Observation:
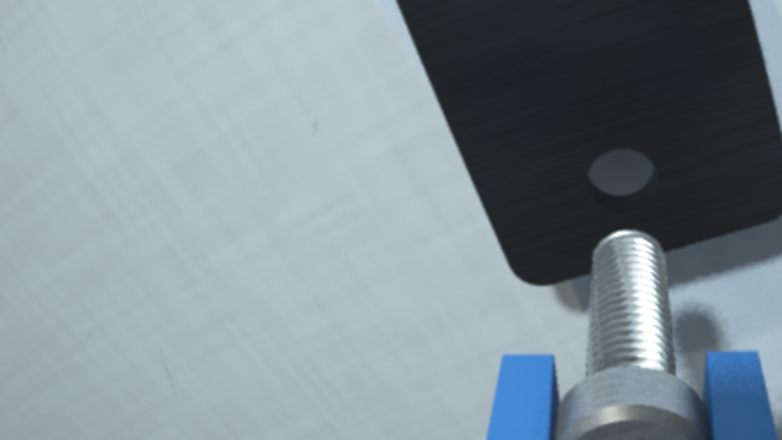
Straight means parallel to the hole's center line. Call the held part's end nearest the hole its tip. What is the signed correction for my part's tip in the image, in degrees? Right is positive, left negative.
-2°
